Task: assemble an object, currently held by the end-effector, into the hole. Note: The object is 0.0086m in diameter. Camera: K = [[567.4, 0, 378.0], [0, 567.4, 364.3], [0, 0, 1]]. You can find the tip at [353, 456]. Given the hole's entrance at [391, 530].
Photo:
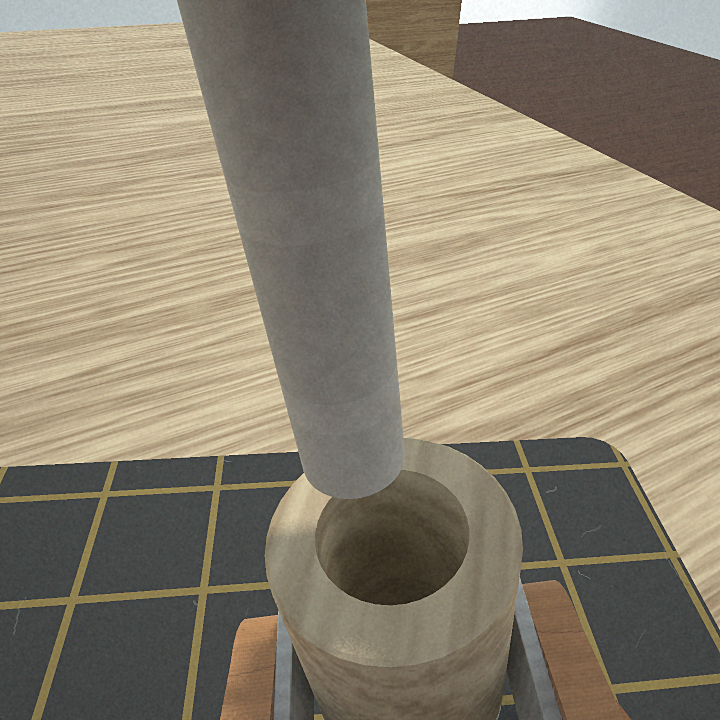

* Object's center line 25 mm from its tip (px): [301, 162]
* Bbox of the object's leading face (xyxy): [302, 419, 404, 498]
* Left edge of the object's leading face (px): [302, 464]
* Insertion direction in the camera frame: [0.09, 0.76, 0.65]
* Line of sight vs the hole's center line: 33.5°
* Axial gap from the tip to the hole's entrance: 10.9 mm
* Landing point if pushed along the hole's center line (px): [366, 530]
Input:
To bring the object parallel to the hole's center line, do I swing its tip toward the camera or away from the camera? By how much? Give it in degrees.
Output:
0.0°
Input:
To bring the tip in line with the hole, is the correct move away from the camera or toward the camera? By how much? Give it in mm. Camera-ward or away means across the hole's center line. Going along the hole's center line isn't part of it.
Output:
Toward, 0.5 mm
